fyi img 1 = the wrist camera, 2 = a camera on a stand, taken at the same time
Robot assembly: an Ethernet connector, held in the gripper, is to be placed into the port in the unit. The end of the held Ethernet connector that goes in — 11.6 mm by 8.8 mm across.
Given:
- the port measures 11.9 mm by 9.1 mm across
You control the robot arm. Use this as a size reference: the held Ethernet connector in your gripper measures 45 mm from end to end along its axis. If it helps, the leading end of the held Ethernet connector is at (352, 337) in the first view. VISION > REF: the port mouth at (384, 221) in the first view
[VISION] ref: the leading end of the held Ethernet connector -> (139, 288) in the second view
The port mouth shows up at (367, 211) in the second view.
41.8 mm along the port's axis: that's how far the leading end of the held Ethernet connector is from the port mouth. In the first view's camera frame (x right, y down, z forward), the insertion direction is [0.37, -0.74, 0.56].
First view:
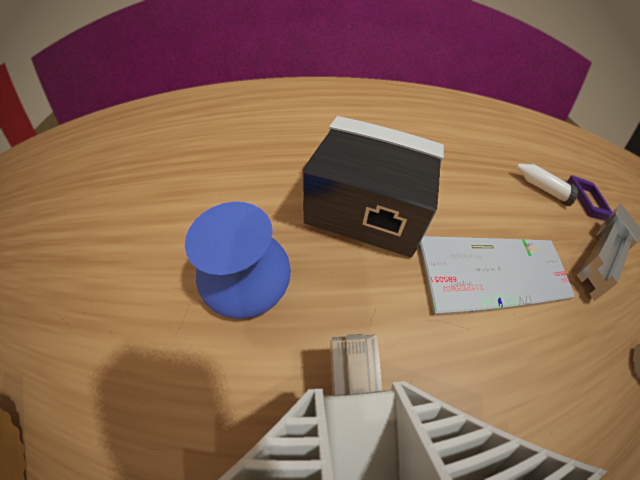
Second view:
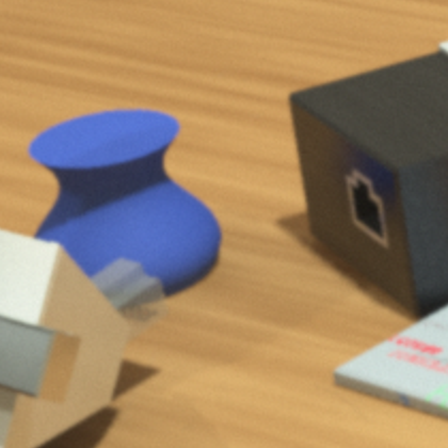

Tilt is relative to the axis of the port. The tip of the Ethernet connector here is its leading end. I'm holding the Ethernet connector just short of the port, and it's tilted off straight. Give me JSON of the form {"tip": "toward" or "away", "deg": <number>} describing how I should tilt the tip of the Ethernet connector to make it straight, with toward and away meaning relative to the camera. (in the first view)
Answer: {"tip": "away", "deg": 7}
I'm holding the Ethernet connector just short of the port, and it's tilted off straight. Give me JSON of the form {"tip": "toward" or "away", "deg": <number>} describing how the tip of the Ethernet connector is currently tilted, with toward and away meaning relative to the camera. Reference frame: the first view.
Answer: {"tip": "toward", "deg": 7}
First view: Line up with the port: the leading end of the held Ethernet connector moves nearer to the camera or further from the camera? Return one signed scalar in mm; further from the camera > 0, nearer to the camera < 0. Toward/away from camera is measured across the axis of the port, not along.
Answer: -0.7
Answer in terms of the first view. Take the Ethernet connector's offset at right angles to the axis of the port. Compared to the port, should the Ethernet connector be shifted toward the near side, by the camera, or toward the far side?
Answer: Toward the near side, 0.7 mm.
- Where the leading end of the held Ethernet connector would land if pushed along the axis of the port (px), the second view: (372, 218)
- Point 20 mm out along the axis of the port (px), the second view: (258, 244)
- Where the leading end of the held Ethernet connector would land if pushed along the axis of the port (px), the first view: (388, 224)
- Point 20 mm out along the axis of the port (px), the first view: (369, 268)
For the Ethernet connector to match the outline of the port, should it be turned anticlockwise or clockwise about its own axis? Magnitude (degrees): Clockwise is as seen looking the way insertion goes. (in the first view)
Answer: Anticlockwise, 2 degrees
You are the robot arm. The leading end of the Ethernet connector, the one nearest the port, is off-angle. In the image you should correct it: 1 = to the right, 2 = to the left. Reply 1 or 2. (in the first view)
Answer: 1
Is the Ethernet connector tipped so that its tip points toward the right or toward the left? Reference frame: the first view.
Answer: Its tip points toward the left.
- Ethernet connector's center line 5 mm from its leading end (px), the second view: (118, 303)
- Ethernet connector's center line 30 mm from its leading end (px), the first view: (359, 448)
